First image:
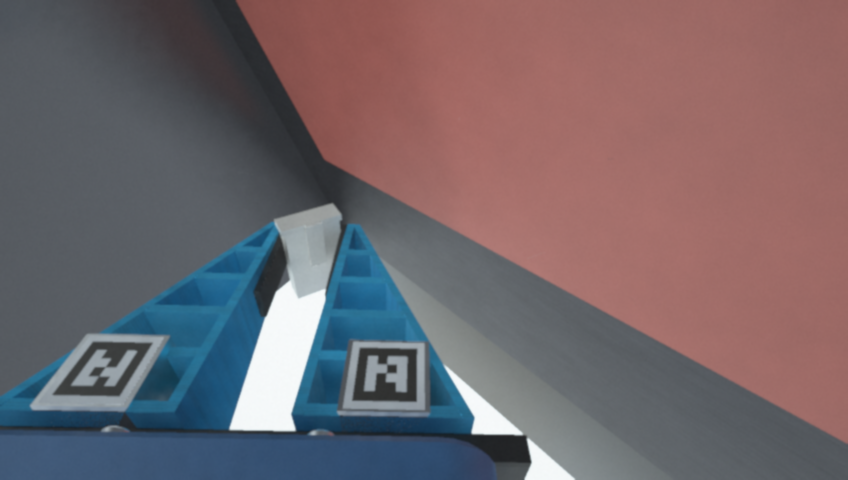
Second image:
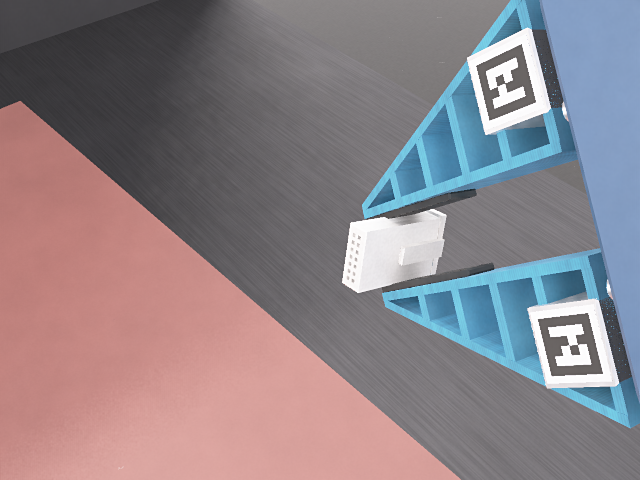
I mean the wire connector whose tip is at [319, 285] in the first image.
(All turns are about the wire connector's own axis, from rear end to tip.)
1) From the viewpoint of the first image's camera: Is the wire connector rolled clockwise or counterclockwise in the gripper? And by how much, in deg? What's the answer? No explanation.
counterclockwise, 31.6 degrees

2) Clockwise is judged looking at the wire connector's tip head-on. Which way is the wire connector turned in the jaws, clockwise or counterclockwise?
clockwise

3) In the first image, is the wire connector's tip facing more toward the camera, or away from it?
away
